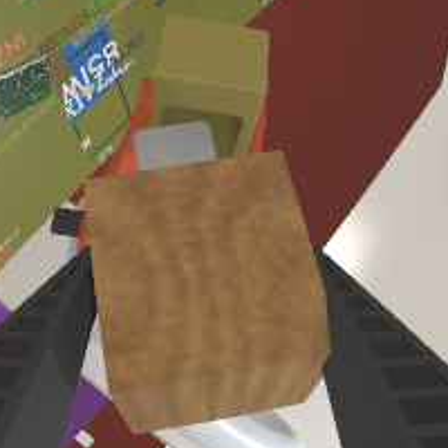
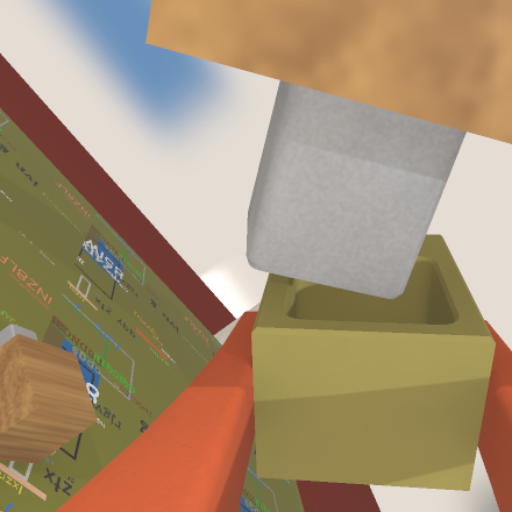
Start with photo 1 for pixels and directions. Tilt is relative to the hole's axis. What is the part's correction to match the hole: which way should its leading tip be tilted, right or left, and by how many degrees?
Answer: Right, 15.3 degrees

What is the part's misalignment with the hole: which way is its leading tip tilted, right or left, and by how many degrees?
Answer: Left, 15.3 degrees

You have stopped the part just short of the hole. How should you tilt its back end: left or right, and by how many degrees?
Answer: Left, 15.3°

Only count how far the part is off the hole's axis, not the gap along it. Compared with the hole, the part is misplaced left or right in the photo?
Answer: Left

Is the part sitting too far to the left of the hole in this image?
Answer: Yes

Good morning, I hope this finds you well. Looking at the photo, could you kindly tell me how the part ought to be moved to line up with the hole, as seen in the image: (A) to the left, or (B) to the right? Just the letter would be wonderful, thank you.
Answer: B

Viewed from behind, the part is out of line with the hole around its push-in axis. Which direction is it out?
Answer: Counterclockwise

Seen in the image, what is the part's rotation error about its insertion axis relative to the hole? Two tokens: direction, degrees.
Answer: anticlockwise 8.4

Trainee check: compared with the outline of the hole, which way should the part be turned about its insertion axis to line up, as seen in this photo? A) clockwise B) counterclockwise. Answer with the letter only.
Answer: A
